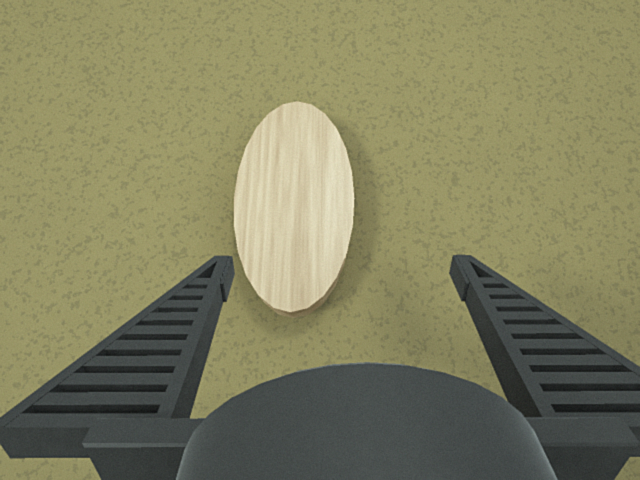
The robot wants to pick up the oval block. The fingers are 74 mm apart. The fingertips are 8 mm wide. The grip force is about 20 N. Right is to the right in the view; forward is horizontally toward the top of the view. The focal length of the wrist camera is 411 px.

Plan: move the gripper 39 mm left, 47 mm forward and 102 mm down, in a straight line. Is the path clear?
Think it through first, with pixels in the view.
Path of the gripper's tip: (342, 264) to (269, 232)
Height above the table: 96 mm to -6 mm
After 88 mm, a finger hits the oval block at (350, 233).
Answer: No
